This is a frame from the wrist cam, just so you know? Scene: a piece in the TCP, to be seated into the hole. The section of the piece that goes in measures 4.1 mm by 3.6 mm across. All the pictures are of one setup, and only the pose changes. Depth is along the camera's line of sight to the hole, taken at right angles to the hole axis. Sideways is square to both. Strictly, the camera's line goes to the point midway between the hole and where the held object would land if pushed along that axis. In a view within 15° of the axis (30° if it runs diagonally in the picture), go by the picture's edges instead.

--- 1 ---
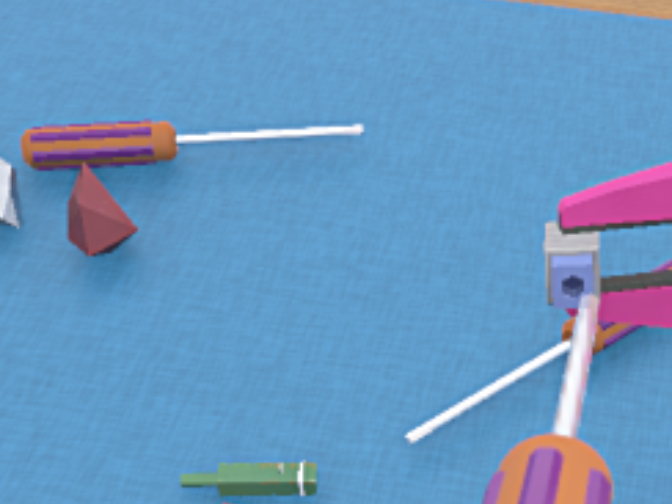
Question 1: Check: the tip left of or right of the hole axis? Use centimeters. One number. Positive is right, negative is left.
+0.33

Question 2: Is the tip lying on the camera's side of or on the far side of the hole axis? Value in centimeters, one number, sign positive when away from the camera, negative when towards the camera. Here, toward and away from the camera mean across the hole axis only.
-0.04

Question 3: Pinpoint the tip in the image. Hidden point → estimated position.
[589, 302]

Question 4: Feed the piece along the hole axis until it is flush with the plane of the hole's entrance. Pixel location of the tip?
[589, 284]

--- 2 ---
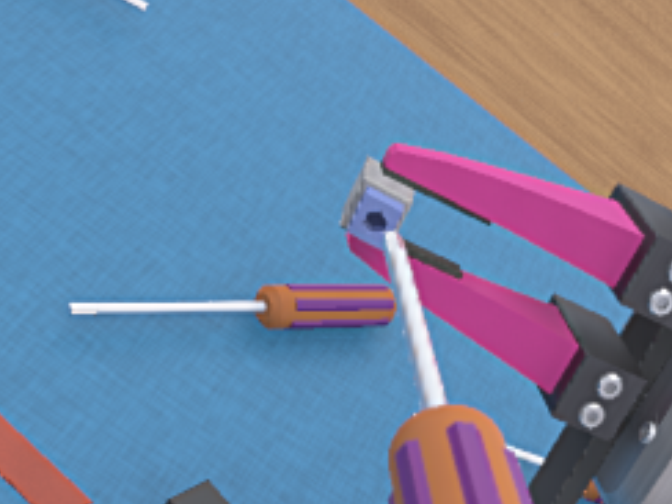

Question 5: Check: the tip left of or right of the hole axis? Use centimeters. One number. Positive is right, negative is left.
+0.37

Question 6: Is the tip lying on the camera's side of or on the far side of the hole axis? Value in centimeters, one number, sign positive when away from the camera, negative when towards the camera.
-0.25

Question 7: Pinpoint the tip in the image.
[391, 239]

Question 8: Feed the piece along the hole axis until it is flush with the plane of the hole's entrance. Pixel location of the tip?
[394, 213]

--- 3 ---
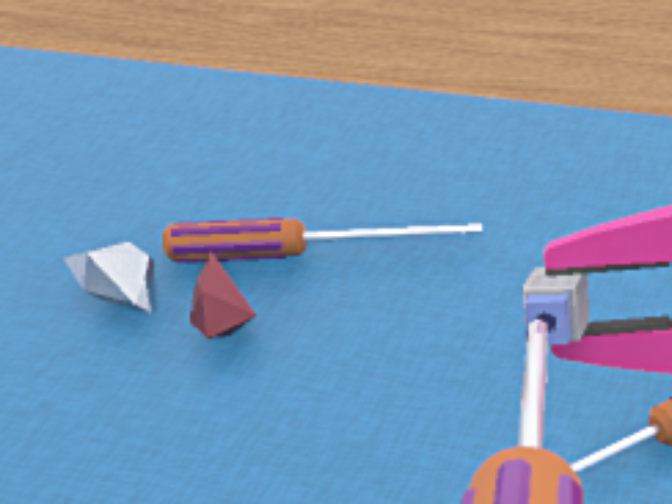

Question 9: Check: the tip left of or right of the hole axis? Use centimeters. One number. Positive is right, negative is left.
-0.09

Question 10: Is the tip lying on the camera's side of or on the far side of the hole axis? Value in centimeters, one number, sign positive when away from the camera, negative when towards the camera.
-0.15

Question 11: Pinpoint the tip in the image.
[538, 328]

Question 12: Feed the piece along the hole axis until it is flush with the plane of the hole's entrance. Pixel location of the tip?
[545, 315]

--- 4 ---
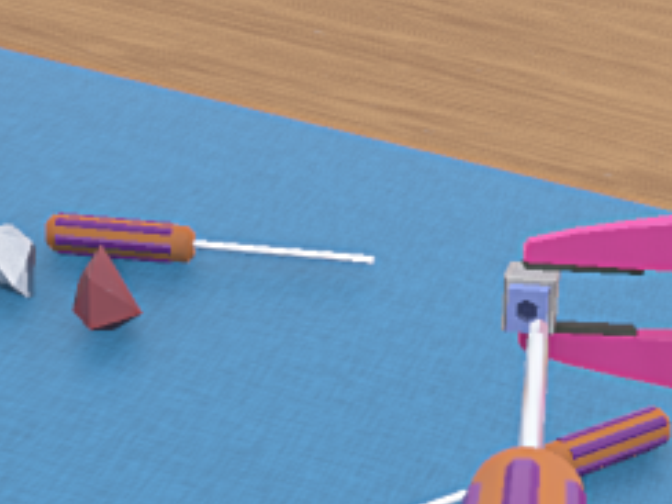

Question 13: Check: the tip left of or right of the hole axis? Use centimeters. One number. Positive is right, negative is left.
+0.36

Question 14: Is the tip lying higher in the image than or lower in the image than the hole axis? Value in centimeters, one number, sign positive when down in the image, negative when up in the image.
-0.01

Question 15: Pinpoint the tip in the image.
[538, 328]

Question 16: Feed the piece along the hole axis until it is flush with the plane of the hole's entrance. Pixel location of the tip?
[543, 311]

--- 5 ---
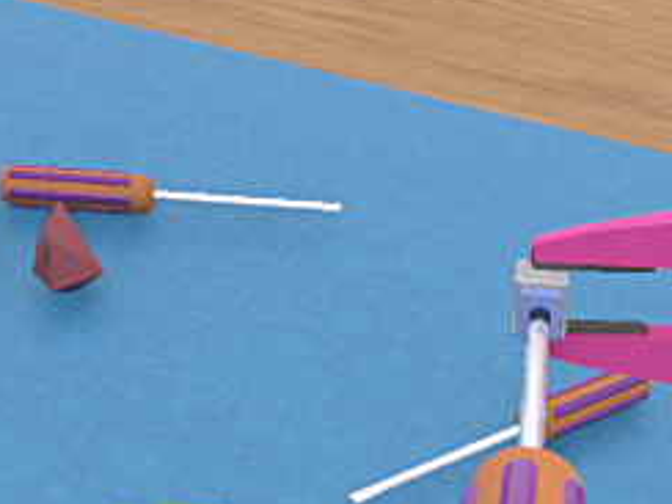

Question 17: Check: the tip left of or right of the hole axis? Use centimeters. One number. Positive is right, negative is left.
0.00

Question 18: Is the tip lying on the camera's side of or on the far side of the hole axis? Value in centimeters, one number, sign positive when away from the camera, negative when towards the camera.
0.00

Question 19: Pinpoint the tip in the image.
[538, 328]

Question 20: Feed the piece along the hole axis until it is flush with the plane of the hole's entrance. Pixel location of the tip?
[539, 317]

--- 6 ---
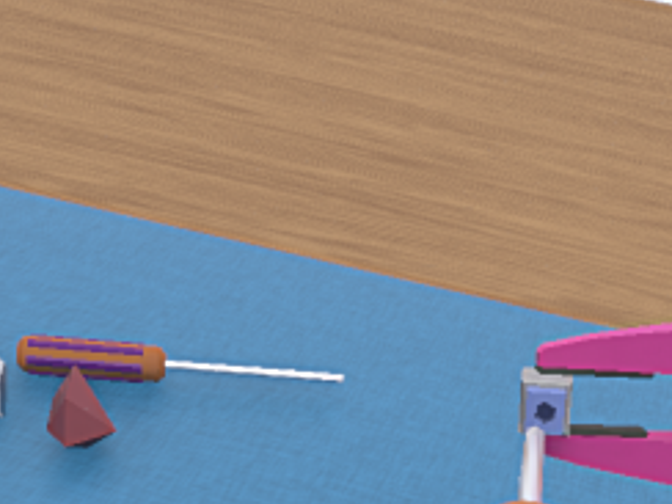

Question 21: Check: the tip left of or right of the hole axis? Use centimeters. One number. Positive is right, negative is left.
-0.20

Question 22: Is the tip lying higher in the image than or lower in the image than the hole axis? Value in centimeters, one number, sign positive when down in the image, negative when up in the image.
+0.16

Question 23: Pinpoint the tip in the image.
[534, 435]

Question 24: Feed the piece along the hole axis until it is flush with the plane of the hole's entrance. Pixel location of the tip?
[535, 420]

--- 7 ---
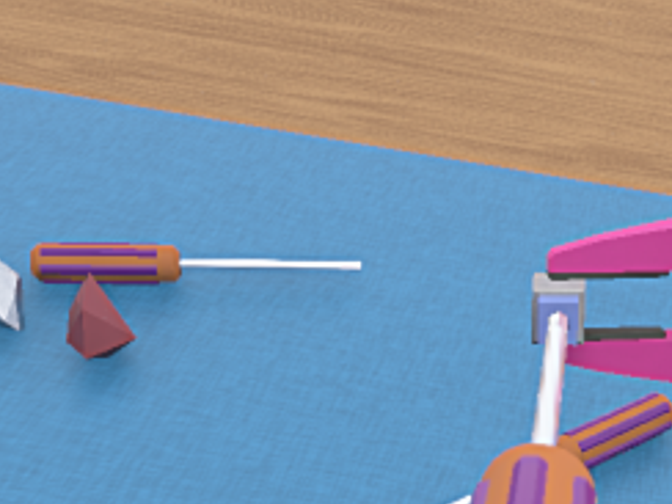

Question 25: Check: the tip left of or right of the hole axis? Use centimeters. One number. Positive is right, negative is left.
+0.02

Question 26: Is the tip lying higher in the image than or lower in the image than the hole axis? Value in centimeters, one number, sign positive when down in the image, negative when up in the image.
-0.41

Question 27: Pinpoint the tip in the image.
[558, 321]

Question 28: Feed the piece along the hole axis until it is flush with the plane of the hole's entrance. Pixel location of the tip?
[559, 304]

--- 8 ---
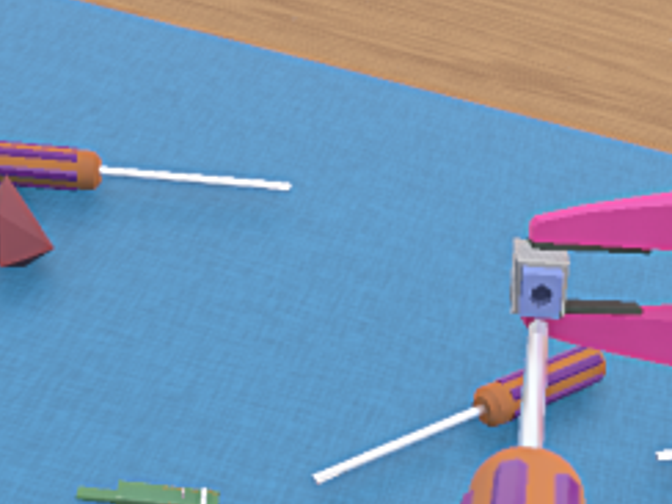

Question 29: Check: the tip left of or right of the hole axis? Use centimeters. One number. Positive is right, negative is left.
-0.14

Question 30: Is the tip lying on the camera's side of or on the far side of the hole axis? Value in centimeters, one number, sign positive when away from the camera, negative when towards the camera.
+0.26

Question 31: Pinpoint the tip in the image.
[538, 328]

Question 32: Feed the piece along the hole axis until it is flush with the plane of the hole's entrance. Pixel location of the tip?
[536, 309]
